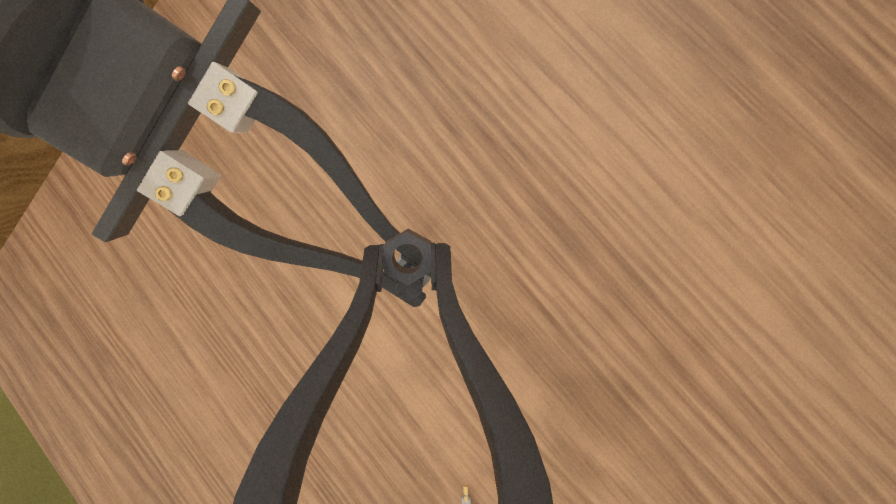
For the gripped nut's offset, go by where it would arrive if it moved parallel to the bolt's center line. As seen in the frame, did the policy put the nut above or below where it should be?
Above
